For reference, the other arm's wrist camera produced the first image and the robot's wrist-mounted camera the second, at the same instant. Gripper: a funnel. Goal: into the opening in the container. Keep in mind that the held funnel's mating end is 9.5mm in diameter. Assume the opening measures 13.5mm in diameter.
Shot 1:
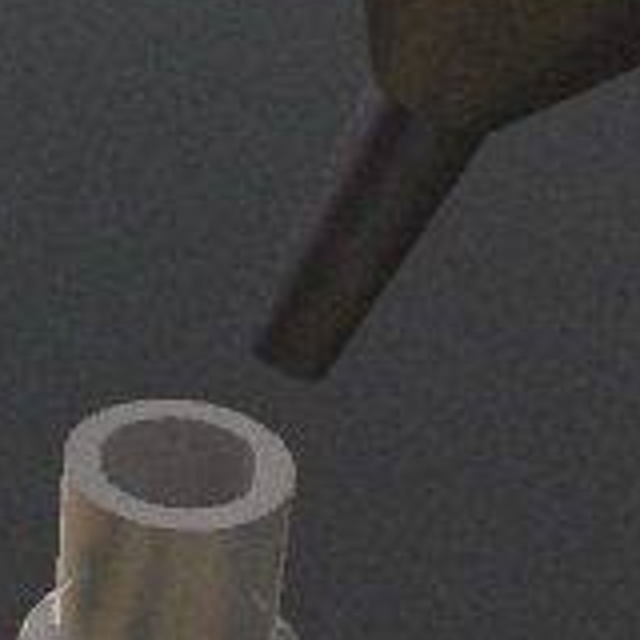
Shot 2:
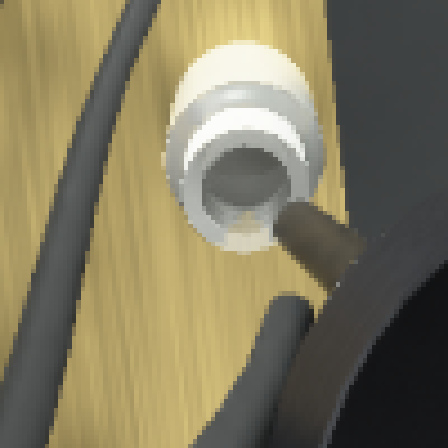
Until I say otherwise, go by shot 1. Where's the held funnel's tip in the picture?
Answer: [282, 355]
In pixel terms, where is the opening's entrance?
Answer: [178, 461]
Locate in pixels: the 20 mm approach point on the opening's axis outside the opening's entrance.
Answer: [196, 252]
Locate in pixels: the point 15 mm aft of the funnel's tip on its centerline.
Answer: [375, 198]
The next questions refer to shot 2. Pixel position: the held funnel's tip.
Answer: [297, 224]
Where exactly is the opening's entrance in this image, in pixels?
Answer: [246, 190]
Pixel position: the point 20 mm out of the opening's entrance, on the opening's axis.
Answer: [247, 225]
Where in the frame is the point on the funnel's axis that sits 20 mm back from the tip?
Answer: [359, 276]
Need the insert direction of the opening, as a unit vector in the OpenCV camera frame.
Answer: [-0.19, -0.10, 0.98]
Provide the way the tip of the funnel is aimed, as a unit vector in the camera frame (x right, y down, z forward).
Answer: [-0.54, -0.21, 0.81]
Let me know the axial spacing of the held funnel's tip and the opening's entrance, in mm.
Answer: 10
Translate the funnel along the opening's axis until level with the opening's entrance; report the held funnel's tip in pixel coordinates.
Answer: [294, 207]
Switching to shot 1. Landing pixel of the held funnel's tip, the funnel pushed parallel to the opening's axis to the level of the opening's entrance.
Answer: [270, 455]
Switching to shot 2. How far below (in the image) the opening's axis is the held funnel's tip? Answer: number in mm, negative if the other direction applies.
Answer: +3
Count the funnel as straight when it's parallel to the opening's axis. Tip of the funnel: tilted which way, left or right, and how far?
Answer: 22° to the left
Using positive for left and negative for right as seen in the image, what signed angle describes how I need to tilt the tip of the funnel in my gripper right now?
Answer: -22°
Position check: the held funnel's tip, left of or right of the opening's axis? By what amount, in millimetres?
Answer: 7 mm right
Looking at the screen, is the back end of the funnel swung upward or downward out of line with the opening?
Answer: downward
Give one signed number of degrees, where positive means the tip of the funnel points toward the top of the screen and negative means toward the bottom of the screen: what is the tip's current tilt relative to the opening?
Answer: 8
